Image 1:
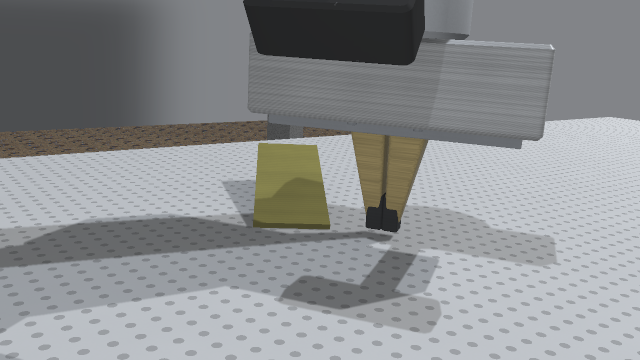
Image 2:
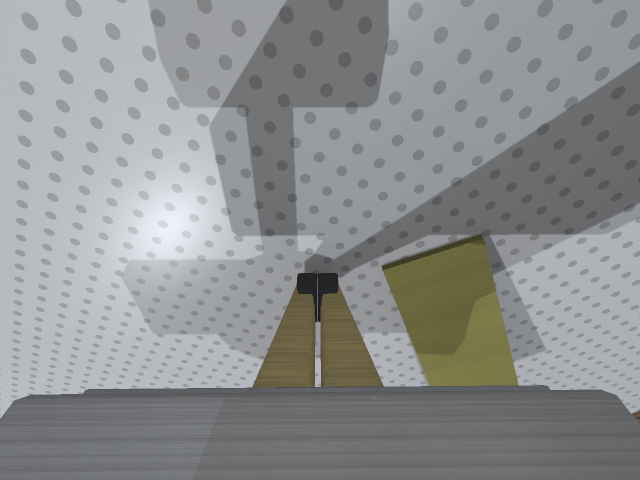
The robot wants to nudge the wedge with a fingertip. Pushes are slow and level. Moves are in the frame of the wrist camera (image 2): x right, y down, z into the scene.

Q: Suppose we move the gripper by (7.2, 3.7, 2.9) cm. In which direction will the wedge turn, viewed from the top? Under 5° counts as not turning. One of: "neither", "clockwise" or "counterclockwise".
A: clockwise
